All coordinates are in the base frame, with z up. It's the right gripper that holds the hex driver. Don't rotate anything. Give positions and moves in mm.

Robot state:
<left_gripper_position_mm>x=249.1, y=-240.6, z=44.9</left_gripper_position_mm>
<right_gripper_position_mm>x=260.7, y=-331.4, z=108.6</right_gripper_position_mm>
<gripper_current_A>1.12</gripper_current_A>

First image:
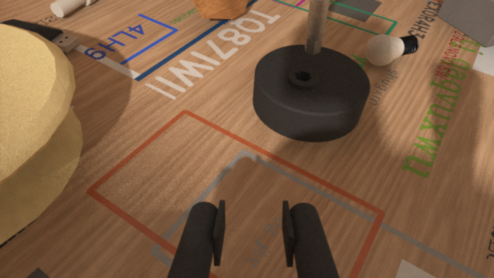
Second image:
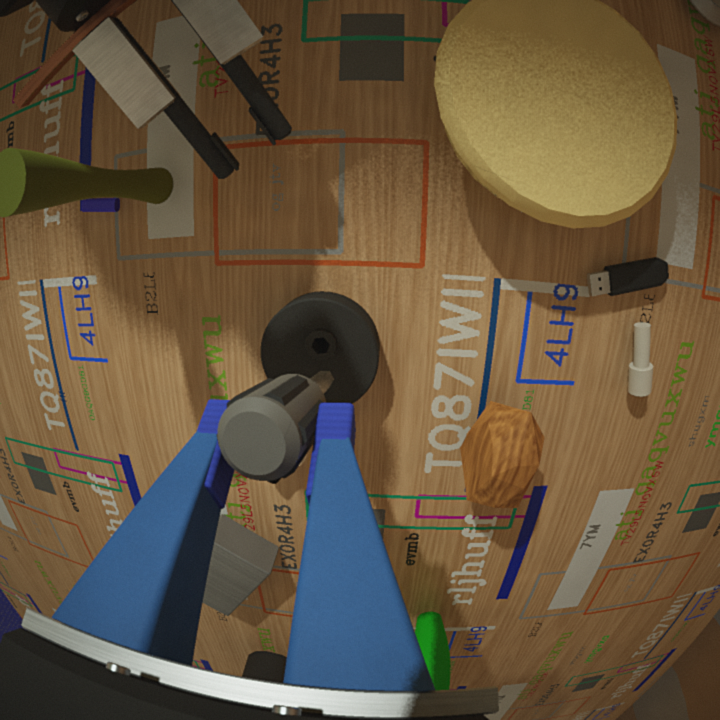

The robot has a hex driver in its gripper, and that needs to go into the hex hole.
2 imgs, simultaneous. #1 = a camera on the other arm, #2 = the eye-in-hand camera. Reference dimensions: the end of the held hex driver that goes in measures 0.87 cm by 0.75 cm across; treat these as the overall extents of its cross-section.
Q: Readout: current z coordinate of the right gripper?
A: 108.6

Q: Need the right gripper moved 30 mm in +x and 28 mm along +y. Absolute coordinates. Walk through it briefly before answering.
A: Now at x=260.7, y=-331.4, z=108.6
Move by x=30.0, y=28.0, z=0.0
x: 260.7 + 30.0 = 290.7
y: -331.4 + 28.0 = -303.4
z: 108.6 + 0.0 = 108.6
=> x=290.7, y=-303.4, z=108.6
